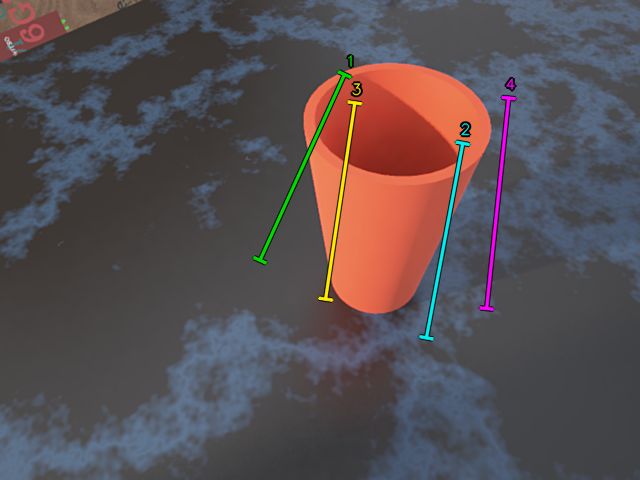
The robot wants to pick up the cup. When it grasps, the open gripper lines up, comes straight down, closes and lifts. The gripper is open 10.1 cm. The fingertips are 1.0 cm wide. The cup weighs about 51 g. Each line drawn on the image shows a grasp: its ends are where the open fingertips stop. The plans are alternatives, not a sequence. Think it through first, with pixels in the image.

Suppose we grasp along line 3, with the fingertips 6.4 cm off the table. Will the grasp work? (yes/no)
Open fingertips: (325, 299) and (354, 102)
Way in: clear.
The fingers overlap it by 3.3 cm from their tips.
Width at the pads: 5.4 cm
Once gripped, the pads press on it about 10° from head-on.
Weight: about 51 g
Center of mass: (382, 213), 1.7 cm horizontally from the middle of where it's gripped
The pads can hold that.
Answer: yes

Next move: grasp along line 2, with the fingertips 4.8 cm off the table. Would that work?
Open fingertips: (426, 337) and (462, 143)
Way in: clear.
The fingers overlap it by 4.9 cm from their tips.
Width at the pads: 5.2 cm
Once gripped, the pads press on it about 20° from head-on.
Weight: about 51 g
Center of mass: (382, 213), 2.5 cm horizontally from the middle of where it's gripped
The pads can hold that.
Answer: Yes.
